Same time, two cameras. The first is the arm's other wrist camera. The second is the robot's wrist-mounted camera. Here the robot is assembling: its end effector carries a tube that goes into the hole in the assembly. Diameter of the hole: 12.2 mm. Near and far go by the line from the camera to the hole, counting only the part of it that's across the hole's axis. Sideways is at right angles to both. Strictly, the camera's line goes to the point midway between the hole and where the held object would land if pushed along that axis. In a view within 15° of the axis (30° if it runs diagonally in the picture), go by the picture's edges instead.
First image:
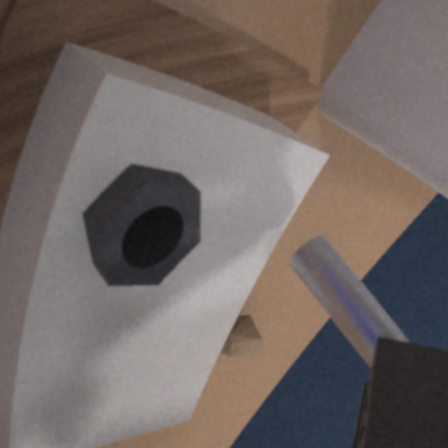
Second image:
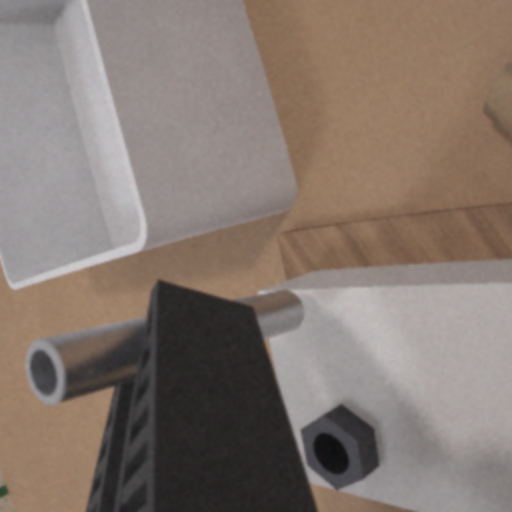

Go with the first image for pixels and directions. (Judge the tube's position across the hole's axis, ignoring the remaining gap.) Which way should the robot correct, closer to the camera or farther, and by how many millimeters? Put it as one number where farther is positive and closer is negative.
-34.8 mm

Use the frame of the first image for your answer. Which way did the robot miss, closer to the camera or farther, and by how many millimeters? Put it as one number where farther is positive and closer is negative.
+34.8 mm

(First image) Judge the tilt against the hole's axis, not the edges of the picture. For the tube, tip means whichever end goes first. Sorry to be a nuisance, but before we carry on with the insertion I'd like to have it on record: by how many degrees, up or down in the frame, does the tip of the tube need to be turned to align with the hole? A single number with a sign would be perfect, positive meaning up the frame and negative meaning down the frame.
-9°

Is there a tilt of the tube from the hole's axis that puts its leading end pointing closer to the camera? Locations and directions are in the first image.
yes

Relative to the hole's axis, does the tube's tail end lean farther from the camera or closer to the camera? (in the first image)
farther
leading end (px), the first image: (307, 250)
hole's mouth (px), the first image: (153, 237)
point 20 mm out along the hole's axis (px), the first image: (214, 306)
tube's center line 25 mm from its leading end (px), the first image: (375, 336)
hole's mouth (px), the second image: (330, 454)
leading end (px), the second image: (285, 311)
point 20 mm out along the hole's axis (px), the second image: (277, 490)
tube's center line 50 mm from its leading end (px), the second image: (132, 349)
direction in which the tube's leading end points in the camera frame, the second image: [0.62, -0.18, 0.77]
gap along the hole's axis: 3.3 mm
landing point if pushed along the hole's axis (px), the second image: (295, 307)
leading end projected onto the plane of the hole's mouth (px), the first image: (298, 243)
